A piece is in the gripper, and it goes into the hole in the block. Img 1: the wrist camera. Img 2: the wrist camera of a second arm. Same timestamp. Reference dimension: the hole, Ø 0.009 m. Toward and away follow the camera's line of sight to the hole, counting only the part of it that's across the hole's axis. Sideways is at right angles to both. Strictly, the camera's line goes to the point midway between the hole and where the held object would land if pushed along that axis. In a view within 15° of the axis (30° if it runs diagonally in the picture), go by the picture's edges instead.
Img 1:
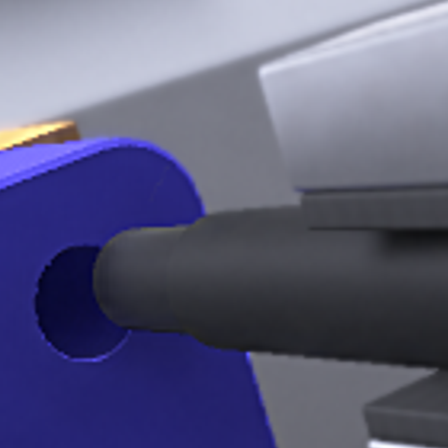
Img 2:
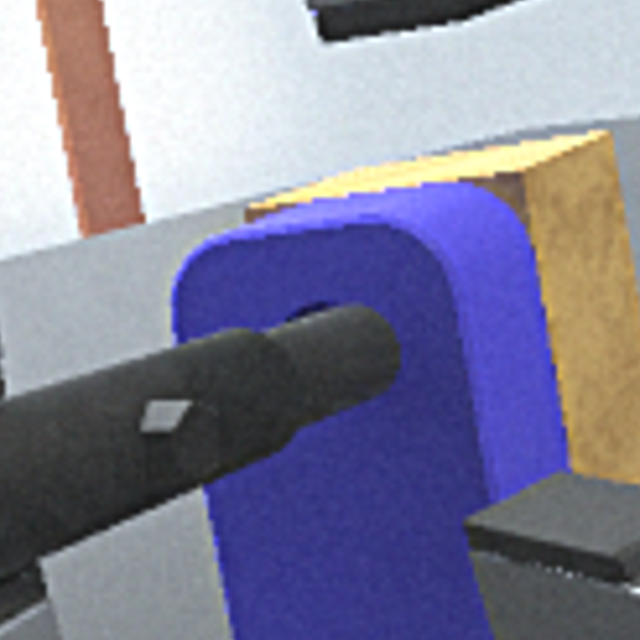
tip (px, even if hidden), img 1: (138, 279)
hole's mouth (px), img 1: (86, 303)
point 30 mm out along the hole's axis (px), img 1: (297, 310)
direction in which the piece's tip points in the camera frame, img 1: [-0.36, -0.01, 0.93]
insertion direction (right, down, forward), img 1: [-0.46, -0.01, 0.89]
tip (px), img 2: (360, 351)
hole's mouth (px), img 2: (325, 356)
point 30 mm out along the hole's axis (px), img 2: (150, 450)
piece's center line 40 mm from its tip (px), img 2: (57, 464)
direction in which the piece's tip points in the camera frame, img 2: [0.59, -0.16, 0.79]
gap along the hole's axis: 2 mm
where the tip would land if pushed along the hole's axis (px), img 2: (368, 346)
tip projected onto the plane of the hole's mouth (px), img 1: (127, 279)
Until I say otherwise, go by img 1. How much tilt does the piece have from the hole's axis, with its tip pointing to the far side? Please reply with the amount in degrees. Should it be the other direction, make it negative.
7
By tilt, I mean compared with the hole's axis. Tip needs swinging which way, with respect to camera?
Toward the camera.
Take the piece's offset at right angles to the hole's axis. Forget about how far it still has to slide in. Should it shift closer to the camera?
Yes
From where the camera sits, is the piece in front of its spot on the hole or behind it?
behind
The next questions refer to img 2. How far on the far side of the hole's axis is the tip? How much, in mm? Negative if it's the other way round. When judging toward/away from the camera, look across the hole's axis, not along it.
-4
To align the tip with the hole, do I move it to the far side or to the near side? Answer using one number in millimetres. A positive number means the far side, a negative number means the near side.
4
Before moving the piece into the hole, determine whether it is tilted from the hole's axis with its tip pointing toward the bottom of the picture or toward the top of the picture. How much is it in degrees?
down, 4°
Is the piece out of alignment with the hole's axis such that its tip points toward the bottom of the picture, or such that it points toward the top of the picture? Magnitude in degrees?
down, 4°
